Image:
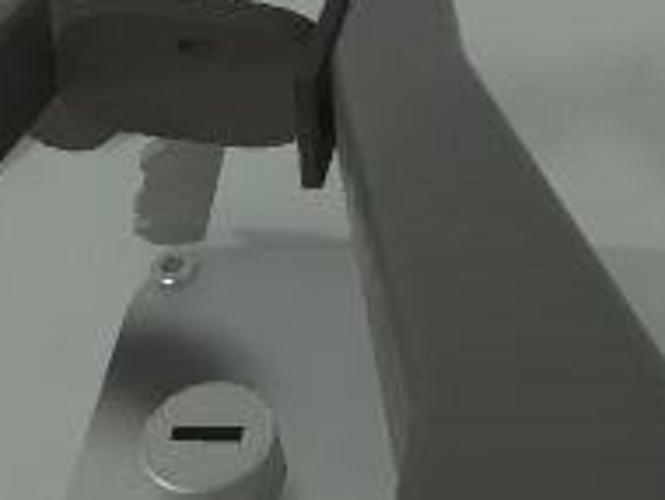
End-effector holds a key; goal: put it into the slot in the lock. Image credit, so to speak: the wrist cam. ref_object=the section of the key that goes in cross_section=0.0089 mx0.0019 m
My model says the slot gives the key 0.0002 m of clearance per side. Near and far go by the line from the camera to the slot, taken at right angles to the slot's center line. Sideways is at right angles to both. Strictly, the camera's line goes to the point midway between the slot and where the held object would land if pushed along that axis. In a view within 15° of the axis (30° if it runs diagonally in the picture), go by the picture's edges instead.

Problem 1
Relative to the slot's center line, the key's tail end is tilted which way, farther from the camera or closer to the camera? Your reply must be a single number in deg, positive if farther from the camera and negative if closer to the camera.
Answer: -25.7
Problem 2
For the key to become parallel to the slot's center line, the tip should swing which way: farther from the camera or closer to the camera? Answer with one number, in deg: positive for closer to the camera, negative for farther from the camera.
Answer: +25.7
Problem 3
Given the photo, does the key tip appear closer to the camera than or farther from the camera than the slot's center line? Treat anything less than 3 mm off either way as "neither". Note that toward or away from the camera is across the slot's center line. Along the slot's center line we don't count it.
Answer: farther
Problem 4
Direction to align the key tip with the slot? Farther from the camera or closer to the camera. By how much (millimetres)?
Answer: closer, 4.2 mm
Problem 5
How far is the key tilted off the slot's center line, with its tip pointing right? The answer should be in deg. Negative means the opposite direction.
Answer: -9.0
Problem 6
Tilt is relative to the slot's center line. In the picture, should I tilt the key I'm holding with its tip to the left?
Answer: No
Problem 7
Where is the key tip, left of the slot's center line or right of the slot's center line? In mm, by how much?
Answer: right, 1.7 mm
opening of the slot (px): (207, 434)
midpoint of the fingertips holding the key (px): (194, 38)
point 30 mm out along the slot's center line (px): (160, 277)
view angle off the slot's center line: 38.6°
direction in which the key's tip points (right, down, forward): [-0.27, 0.46, 0.84]
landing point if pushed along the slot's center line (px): (213, 404)
